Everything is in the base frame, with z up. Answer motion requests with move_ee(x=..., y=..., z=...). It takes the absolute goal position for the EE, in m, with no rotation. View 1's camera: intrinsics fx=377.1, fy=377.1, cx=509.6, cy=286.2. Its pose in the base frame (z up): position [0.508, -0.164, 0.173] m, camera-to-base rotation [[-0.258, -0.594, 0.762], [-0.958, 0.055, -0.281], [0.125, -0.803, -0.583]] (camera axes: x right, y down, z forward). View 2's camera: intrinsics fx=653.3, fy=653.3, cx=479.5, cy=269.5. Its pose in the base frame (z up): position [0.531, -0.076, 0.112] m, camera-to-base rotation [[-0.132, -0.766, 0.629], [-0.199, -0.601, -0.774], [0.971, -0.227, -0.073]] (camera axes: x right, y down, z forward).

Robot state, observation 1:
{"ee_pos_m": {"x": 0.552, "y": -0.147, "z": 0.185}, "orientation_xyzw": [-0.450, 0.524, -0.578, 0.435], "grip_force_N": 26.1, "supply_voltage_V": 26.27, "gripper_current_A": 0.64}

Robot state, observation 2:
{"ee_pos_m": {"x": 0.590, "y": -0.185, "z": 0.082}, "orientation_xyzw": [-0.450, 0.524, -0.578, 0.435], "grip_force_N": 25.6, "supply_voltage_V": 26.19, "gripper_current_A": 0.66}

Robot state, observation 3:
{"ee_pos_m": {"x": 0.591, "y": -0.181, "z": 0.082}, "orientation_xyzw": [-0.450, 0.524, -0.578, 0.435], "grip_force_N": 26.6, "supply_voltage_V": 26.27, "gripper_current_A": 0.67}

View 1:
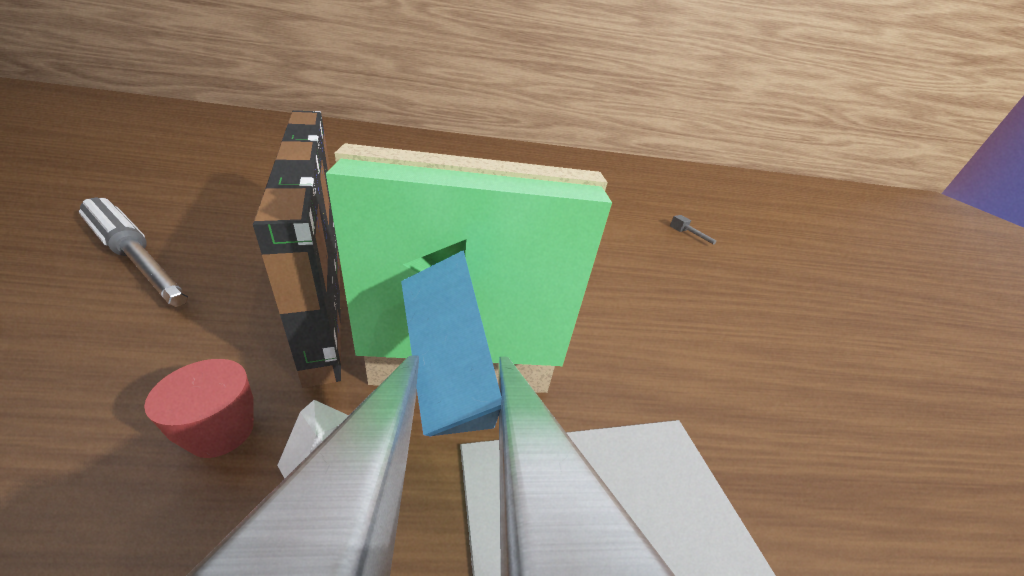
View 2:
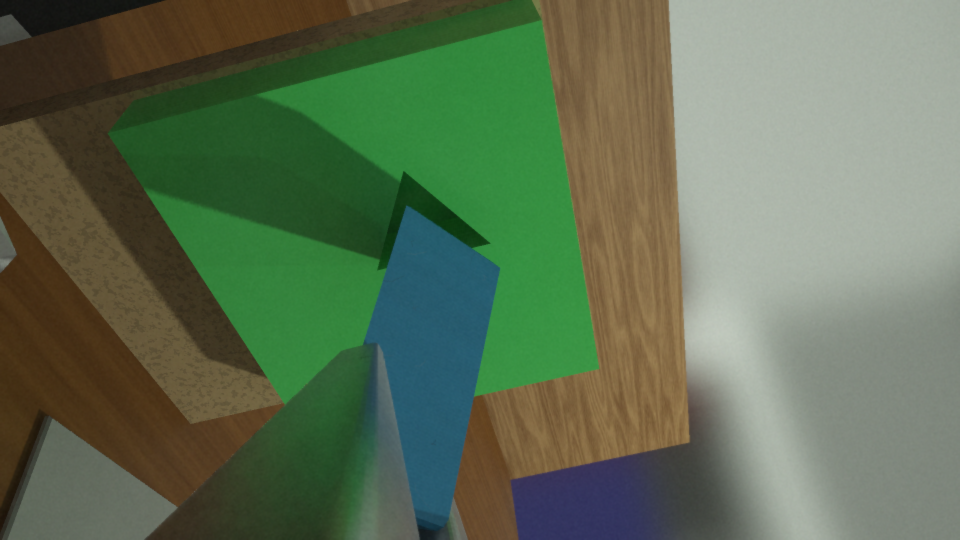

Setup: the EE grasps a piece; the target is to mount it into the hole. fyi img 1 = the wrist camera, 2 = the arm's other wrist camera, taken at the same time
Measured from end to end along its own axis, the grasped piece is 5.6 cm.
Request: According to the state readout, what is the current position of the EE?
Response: {"x": 0.591, "y": -0.181, "z": 0.082}
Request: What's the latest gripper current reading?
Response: 0.67 A
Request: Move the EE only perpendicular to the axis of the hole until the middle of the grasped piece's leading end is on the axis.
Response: move_ee(x=0.591, y=-0.181, z=0.080)
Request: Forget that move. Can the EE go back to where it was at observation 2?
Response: move_ee(x=0.590, y=-0.185, z=0.082)
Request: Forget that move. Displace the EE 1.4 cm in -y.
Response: move_ee(x=0.591, y=-0.195, z=0.082)
